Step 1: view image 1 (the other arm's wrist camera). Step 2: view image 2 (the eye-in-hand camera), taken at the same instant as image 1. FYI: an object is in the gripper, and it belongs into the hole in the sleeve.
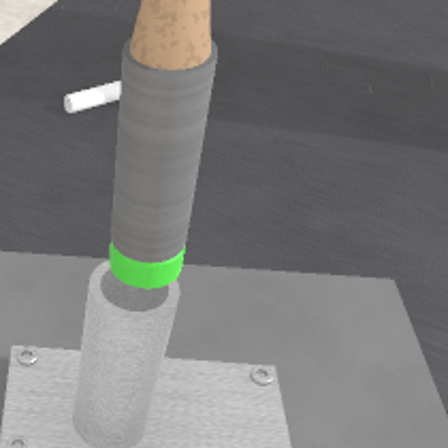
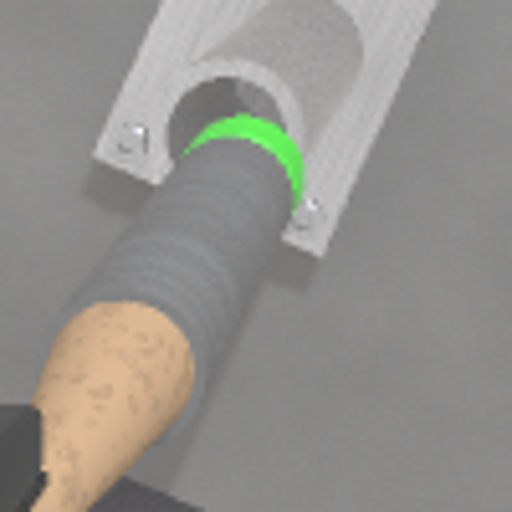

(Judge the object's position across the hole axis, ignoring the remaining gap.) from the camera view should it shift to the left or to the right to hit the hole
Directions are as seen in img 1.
to the left

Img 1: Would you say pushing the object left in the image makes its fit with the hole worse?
No

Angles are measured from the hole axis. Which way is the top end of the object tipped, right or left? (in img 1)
It's tipped left.

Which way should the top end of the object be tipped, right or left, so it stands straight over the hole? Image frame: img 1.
It should be tipped right.

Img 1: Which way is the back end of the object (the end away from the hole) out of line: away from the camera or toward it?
Toward it

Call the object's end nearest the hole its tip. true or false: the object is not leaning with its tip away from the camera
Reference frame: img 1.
false

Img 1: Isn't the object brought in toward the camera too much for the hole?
Yes
